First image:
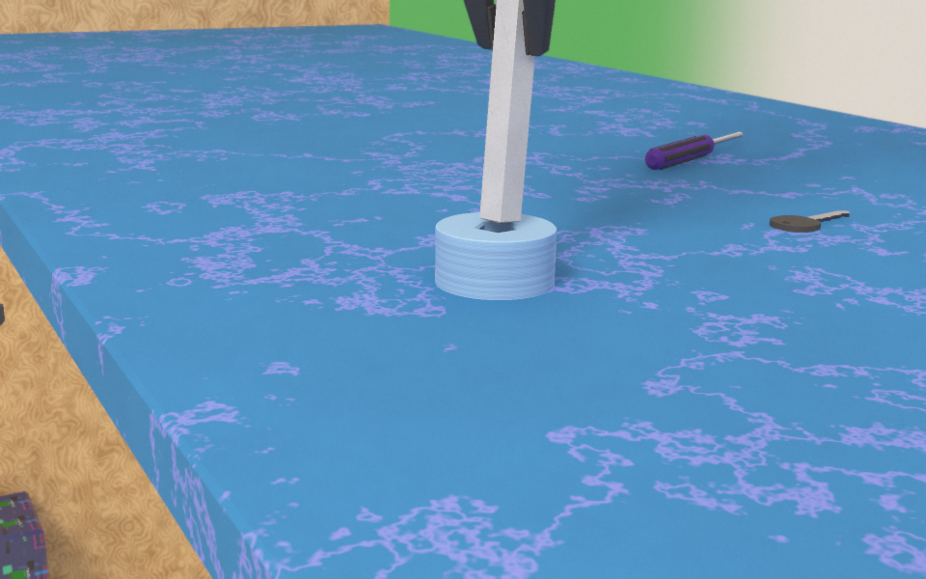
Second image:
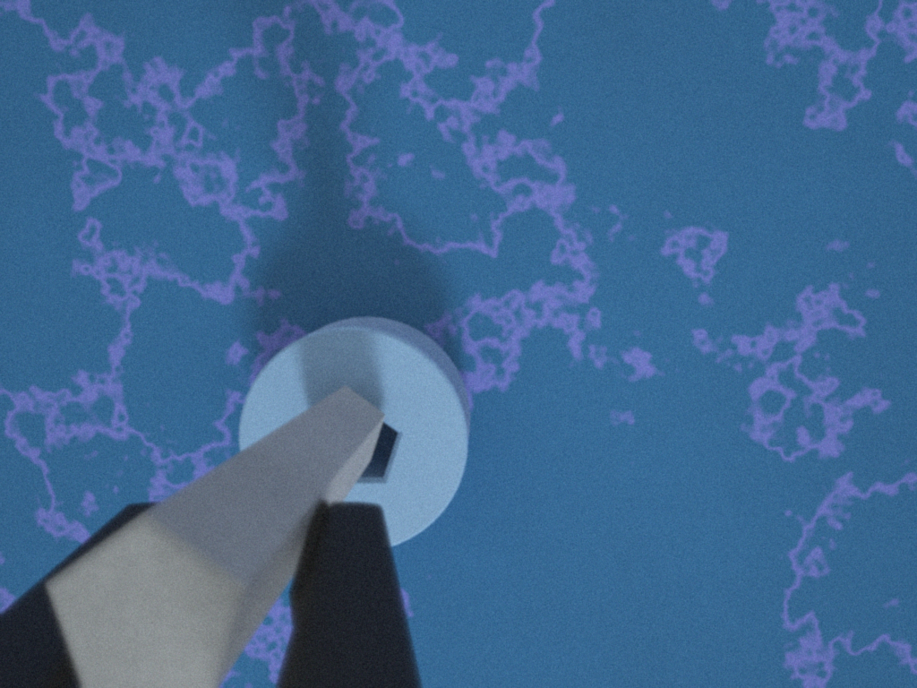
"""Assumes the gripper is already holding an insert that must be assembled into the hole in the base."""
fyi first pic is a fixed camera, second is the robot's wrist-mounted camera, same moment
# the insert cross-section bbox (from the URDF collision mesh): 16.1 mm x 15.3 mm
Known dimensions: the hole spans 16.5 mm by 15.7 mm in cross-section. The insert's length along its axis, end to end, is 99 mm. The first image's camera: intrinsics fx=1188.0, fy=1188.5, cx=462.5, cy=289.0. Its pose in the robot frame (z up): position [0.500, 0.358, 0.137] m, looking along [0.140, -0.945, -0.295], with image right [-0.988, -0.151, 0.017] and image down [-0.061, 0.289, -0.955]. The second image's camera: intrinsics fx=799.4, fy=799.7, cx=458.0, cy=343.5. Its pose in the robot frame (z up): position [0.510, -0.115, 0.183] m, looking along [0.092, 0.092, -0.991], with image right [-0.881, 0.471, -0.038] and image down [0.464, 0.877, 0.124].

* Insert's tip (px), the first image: (499, 219)
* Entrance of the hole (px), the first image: (497, 226)
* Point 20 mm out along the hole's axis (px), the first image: (498, 176)
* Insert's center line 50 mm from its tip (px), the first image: (510, 91)
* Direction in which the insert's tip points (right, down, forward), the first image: [-0.07, 0.97, 0.25]
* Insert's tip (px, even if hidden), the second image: (346, 426)
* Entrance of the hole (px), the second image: (358, 445)
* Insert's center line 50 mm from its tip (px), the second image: (288, 481)
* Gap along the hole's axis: 1.8 mm
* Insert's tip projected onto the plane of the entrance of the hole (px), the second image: (347, 424)
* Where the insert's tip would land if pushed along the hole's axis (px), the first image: (499, 223)
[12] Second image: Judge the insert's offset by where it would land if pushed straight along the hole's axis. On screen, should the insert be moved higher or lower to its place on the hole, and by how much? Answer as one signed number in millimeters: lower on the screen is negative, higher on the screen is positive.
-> -4.4 mm
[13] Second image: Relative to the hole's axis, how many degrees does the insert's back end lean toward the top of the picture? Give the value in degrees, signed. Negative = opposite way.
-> 4.2
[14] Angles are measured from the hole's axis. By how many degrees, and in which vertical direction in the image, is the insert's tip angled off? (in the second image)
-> 4.2° down
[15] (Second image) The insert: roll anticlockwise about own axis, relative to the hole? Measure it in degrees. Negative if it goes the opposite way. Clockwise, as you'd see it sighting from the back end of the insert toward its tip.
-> 0.0
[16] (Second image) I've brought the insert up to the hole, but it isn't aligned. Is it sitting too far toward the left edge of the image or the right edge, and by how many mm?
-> The left edge, 2.1 mm
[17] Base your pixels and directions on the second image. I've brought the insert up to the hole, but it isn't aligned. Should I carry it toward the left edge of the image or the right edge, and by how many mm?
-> The right edge, 2.1 mm
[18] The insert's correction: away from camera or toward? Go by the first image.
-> Toward the camera.
